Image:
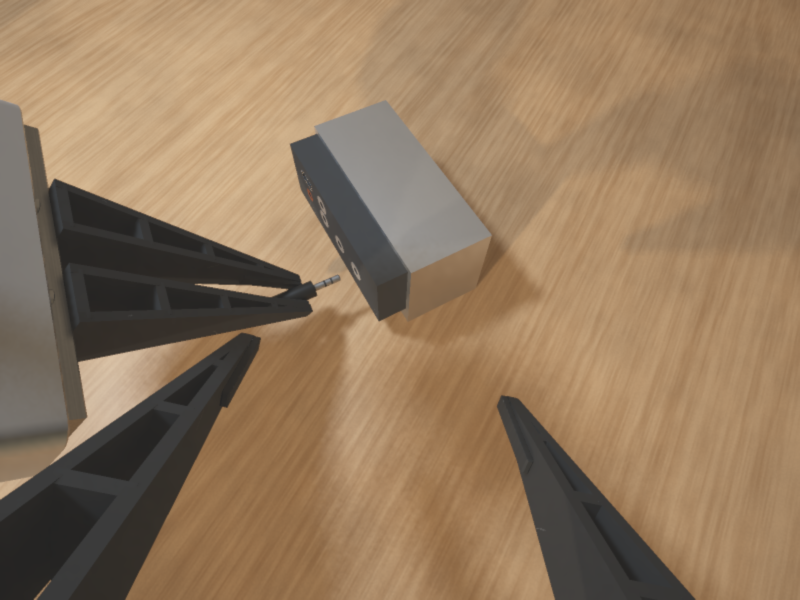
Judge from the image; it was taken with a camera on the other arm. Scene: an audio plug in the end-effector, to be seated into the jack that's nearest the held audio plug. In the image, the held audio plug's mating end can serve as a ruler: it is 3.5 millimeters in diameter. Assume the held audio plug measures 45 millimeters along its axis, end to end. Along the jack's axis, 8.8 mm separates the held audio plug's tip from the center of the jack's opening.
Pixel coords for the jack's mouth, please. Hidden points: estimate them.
[355, 271]
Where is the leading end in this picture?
[339, 277]
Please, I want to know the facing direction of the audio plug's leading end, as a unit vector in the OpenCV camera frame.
[0.88, -0.40, 0.27]
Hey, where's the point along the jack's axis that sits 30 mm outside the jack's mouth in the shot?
[301, 296]
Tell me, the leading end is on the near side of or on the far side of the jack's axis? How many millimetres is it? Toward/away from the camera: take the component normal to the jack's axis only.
Can't tell exactly from this view: probably between 3.0 mm to the near side and 9.0 mm to the far side. A closer look or another angle would help.
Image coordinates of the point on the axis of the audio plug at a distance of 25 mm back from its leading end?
[292, 297]
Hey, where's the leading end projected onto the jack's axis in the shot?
[340, 278]
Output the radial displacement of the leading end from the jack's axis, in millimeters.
0.6 mm
